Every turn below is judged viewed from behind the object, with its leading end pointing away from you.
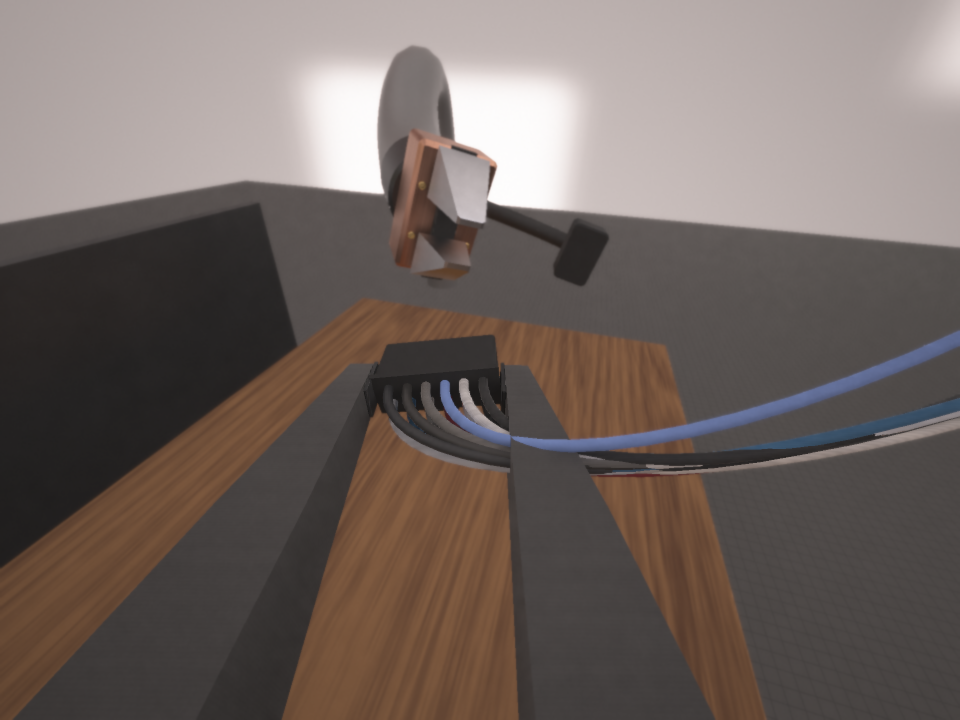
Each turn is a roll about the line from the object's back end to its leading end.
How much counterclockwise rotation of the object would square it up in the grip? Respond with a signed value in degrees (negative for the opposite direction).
-6.9
